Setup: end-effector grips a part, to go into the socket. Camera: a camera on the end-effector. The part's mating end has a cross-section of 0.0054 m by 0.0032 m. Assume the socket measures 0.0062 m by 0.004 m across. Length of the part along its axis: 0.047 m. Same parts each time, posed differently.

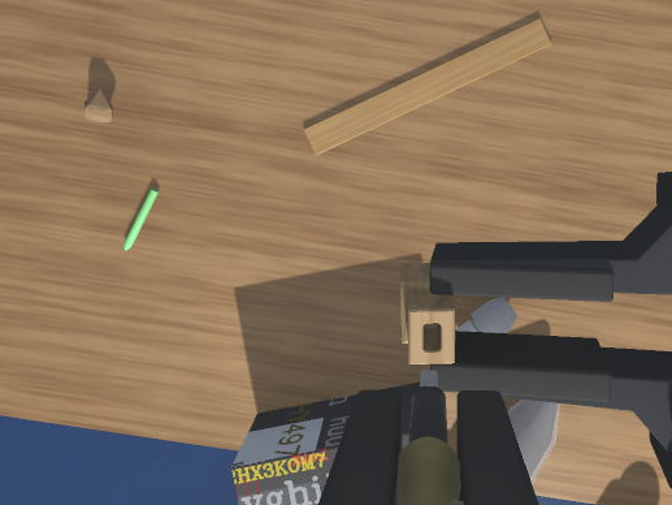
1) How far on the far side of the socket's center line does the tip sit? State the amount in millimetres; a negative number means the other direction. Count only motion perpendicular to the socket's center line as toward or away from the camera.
2.3

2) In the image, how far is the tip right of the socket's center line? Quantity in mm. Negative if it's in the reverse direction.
-1.8

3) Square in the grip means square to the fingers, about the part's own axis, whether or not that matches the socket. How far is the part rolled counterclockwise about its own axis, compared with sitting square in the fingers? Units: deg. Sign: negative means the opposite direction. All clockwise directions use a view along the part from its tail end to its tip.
0

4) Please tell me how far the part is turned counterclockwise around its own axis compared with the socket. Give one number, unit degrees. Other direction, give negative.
0

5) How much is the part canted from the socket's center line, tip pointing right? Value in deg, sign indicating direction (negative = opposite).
3
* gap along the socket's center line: 14.0 mm

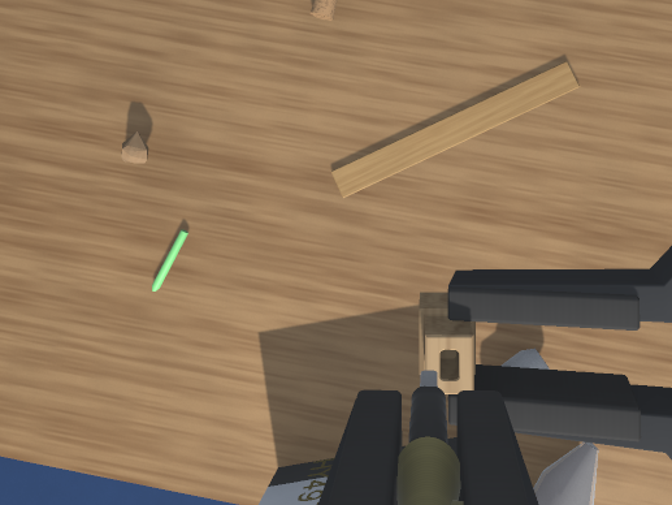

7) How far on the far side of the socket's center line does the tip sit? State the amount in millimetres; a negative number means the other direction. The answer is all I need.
-0.4

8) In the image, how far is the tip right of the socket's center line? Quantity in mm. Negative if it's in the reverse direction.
-4.2

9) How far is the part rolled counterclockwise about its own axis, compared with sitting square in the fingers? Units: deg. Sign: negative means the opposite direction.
0

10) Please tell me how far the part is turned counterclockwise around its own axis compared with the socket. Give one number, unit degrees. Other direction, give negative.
0

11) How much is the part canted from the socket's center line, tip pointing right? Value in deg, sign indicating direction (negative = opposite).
0
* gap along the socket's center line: 9.4 mm

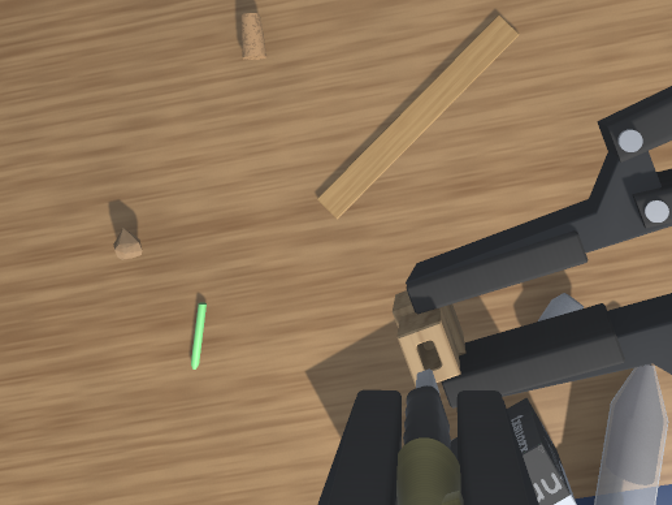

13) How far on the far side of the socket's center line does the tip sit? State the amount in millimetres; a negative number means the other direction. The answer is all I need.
-0.3

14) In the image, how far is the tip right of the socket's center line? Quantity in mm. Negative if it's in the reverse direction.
-0.1

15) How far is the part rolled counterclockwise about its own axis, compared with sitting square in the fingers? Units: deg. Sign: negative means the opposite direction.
18

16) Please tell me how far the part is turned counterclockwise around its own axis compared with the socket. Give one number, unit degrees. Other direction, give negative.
-2

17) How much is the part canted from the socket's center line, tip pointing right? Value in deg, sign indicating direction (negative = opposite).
0
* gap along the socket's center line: 13.0 mm

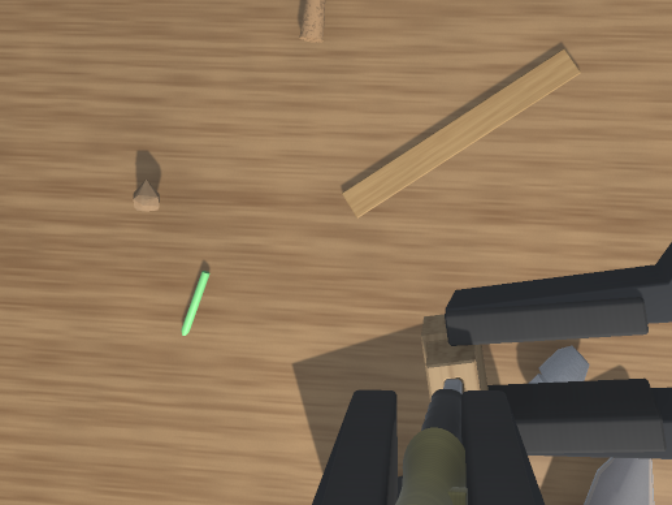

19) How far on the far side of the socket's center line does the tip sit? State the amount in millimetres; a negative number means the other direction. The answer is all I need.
-2.1

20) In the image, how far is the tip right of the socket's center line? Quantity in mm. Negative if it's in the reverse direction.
-0.3

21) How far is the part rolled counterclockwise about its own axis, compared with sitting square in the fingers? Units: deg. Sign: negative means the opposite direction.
0

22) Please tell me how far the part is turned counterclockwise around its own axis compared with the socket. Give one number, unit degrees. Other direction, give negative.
-8

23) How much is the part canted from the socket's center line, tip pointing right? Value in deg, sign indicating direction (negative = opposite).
5
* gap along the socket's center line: 4.4 mm

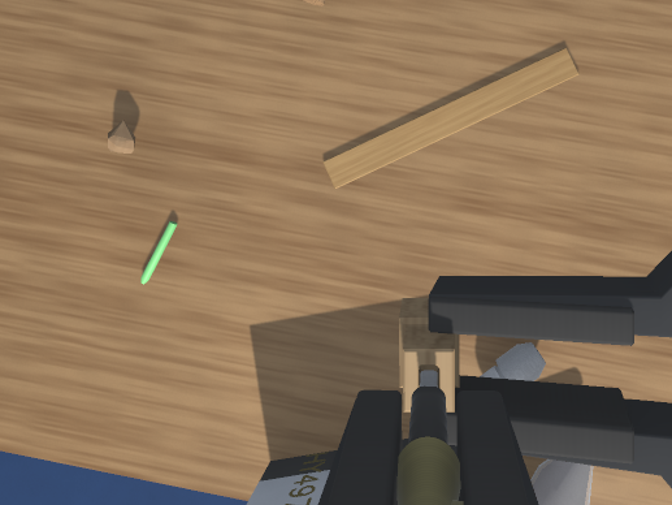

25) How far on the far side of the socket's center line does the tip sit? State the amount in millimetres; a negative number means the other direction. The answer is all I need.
0.0

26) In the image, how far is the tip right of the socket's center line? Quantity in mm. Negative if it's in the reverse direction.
0.0

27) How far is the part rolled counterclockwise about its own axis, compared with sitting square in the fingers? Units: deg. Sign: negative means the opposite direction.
0

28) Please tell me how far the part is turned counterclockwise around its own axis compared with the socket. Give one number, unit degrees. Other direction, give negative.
0

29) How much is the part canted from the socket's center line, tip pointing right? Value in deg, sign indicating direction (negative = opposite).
0
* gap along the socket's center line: 1.1 mm

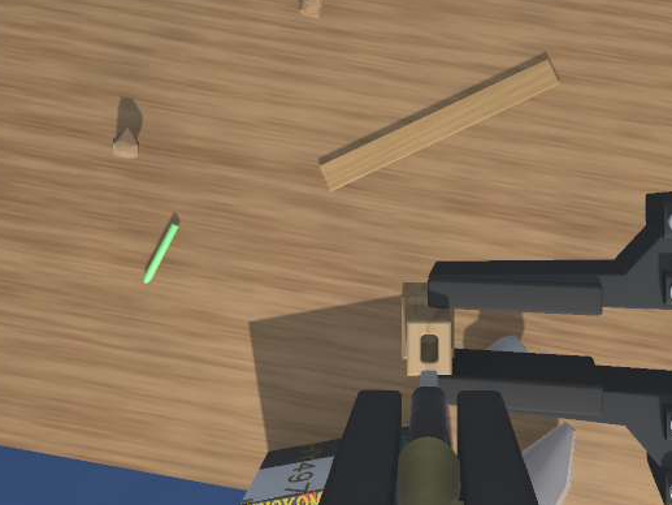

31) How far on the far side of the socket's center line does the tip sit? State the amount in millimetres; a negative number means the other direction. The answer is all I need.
-1.1

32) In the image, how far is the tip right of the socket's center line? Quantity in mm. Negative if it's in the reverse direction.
-0.4

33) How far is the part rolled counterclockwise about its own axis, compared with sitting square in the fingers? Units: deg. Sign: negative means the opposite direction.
0

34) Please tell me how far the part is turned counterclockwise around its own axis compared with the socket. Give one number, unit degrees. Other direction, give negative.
0

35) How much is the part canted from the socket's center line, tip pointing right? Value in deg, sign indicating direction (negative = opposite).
2
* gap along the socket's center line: 19.8 mm

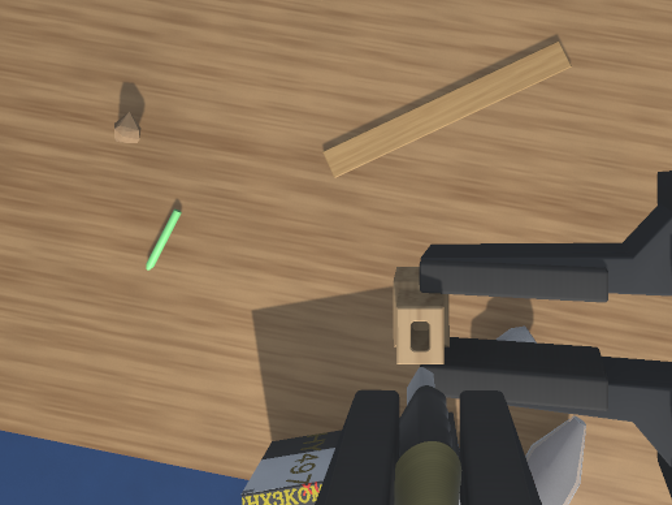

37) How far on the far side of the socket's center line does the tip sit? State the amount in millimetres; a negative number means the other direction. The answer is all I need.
4.4

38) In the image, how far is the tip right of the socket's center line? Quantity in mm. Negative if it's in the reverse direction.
0.4

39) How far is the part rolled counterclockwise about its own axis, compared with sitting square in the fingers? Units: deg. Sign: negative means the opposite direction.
-31

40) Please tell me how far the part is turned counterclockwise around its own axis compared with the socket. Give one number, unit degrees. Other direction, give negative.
-31

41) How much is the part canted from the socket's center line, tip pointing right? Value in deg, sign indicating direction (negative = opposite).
-3
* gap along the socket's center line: 10.8 mm

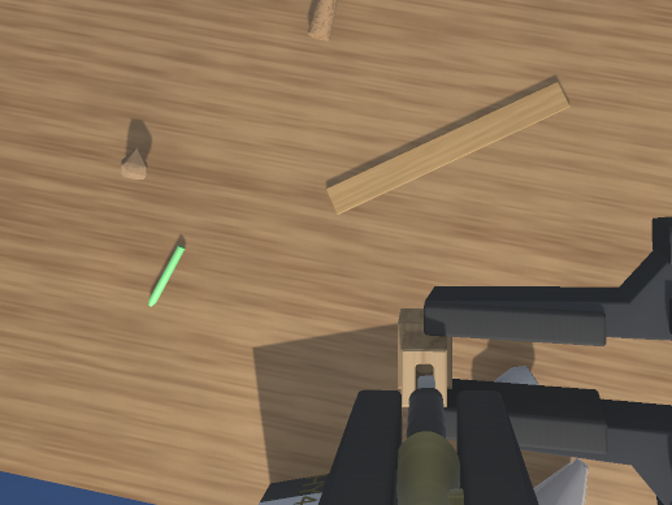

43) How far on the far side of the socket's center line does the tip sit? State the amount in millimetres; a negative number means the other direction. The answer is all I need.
-3.7

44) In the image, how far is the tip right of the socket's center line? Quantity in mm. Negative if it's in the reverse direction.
0.7

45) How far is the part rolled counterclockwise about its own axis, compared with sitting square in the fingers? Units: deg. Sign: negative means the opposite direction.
4

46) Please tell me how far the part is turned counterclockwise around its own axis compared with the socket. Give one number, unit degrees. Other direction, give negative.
5

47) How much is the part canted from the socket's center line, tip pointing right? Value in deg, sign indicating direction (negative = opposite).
0
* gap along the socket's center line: 14.5 mm
